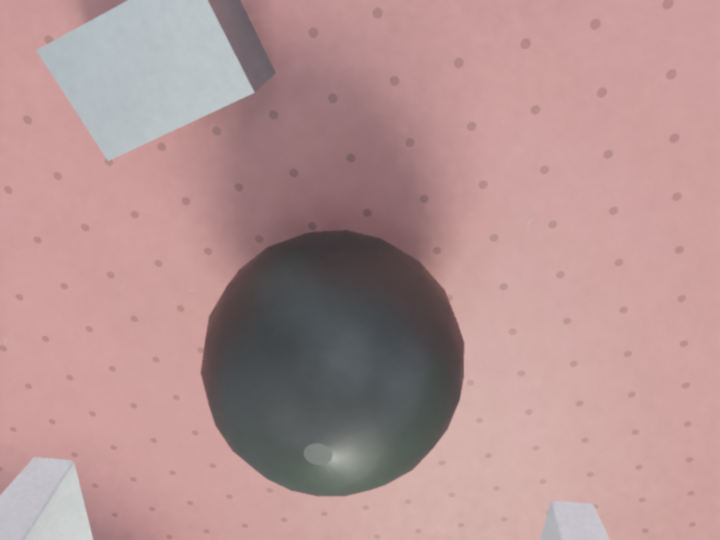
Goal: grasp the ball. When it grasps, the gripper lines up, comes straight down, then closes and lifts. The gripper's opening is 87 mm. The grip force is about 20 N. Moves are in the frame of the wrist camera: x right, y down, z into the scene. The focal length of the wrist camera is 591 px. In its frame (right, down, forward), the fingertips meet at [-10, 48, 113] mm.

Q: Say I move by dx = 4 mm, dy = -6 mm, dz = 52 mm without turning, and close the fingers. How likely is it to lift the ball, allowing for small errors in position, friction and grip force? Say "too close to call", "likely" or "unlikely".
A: too close to call

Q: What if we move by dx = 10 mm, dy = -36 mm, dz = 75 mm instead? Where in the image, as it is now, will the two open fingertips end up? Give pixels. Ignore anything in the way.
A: [224, 299] and [498, 319]
